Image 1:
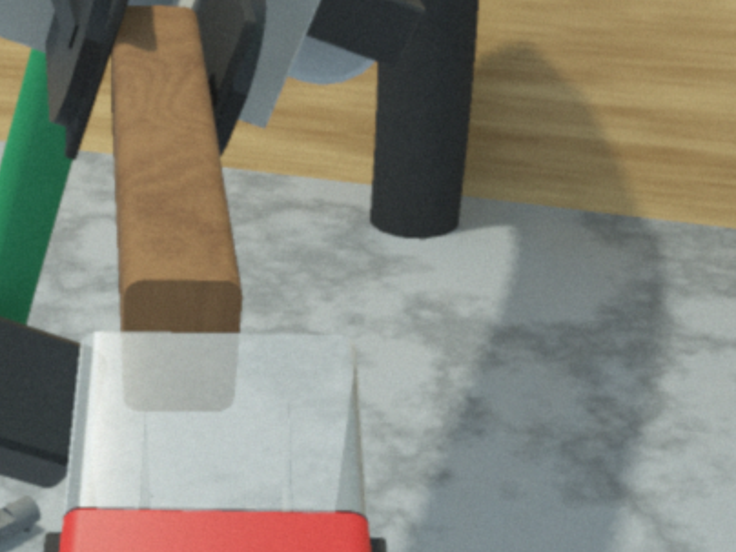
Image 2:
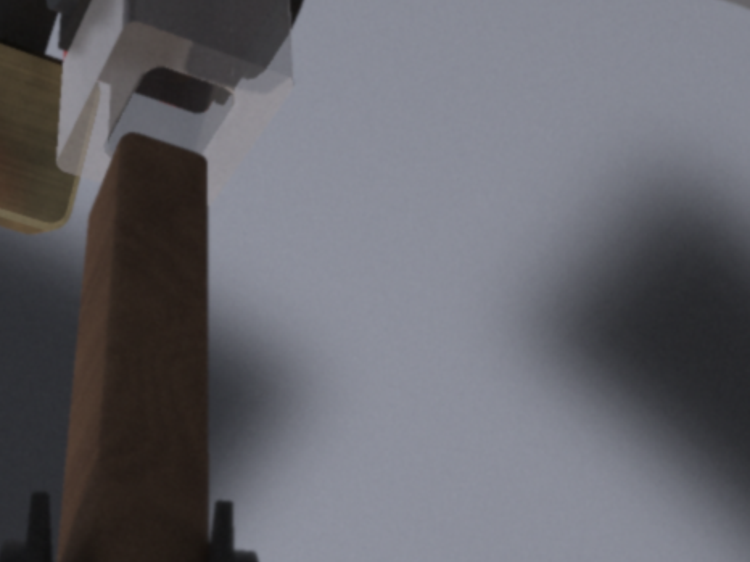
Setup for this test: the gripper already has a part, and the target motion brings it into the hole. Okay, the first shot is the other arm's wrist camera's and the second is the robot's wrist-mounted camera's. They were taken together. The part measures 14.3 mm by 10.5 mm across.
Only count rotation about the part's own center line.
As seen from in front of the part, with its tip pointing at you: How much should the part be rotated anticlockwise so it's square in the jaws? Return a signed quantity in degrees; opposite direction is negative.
-18
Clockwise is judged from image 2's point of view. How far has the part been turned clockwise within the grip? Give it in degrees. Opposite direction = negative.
18
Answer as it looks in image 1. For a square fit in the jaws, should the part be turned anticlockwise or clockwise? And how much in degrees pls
18° clockwise
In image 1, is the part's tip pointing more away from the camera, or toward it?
Toward
